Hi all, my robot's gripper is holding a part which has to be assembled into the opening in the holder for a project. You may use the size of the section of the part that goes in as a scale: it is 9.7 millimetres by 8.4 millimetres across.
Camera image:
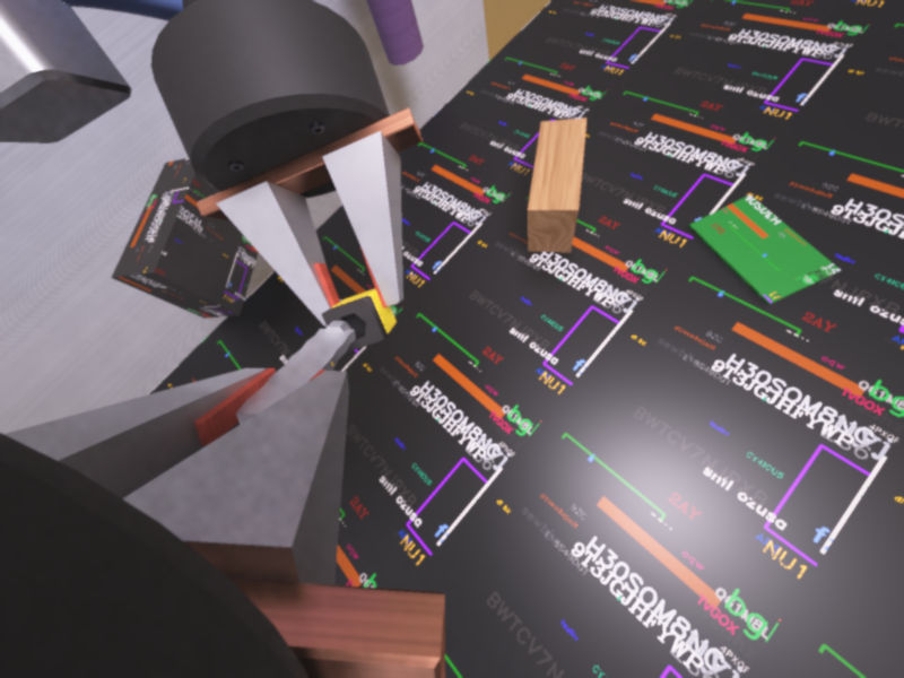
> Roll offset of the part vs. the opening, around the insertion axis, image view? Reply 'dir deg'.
cw 20

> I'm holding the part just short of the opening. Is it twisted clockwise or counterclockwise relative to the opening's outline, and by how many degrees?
Clockwise, 20 degrees.

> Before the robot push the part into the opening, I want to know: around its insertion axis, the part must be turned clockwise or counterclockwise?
Counterclockwise

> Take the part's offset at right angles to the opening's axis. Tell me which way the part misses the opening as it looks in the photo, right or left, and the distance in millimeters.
Left, 3.6 millimeters

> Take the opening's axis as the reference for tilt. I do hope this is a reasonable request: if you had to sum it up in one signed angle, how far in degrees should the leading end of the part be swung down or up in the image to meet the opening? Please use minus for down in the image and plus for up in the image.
-6°

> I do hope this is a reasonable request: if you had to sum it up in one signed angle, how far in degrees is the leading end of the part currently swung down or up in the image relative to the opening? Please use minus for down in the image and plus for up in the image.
+6°
